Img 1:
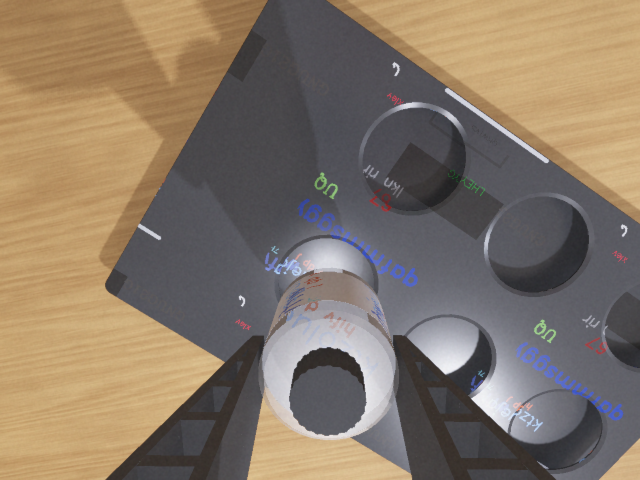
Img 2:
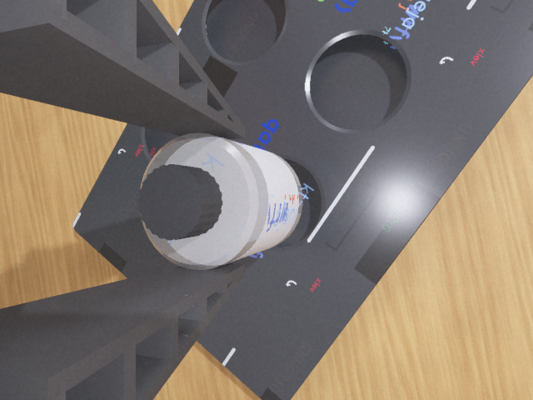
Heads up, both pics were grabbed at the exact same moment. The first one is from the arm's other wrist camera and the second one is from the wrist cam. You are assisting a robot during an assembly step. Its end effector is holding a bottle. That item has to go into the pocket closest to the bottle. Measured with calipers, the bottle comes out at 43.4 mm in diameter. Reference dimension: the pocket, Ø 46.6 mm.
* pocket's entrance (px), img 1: (326,285)
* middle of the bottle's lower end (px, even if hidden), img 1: (329,317)
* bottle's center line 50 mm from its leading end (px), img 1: (328,375)
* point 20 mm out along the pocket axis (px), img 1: (326,300)
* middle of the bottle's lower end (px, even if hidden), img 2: (255,200)
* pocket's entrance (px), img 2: (276,202)
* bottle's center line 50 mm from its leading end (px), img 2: (196,201)
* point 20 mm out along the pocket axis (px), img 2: (264,203)
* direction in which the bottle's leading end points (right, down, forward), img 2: [0.37, -0.01, 0.93]
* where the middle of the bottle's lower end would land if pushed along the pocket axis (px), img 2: (279,200)
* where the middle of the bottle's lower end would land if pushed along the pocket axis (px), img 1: (329,288)
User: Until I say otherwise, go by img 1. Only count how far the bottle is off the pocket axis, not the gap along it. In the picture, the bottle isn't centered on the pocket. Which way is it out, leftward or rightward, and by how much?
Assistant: Rightward, 1 mm
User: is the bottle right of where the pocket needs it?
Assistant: yes
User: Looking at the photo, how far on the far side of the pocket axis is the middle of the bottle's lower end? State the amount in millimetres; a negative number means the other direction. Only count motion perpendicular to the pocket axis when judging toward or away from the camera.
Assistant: 1
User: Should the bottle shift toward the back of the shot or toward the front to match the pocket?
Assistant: Toward the front
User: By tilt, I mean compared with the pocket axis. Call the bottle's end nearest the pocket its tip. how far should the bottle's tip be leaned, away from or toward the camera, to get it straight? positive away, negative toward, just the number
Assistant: -2.1°
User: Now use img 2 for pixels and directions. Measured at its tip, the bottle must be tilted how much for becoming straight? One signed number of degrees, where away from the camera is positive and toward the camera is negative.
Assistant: +2.1°
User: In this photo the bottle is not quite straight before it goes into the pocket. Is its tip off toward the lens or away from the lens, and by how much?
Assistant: Toward the lens, 2.1°
